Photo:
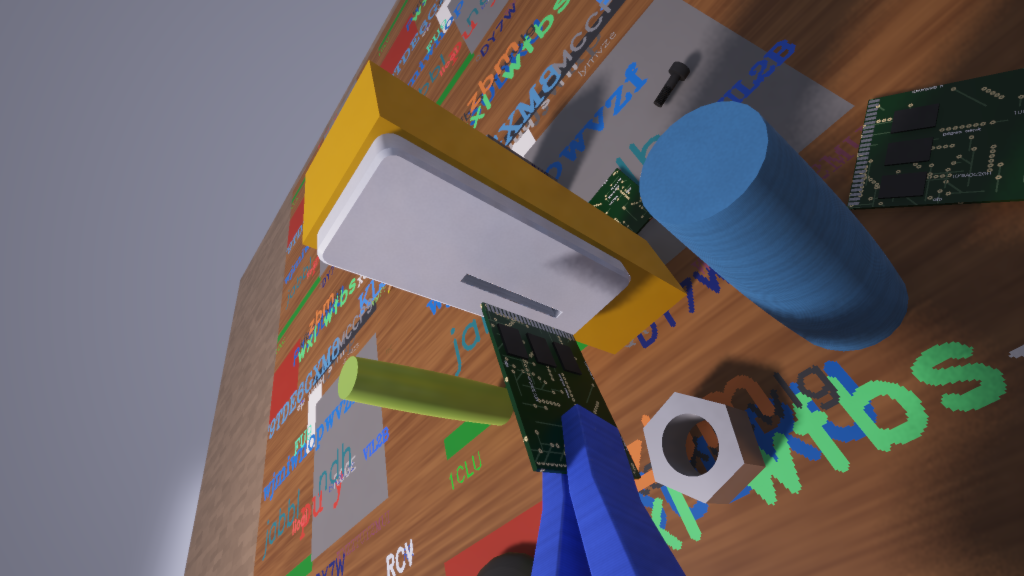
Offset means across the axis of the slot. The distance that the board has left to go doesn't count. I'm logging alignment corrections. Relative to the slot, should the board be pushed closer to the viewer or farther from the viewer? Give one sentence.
It should be pushed closer to the viewer.

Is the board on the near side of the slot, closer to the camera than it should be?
No

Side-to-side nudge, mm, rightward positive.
-1.9 mm

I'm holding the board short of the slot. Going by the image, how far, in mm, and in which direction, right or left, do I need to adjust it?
1.9 mm, left
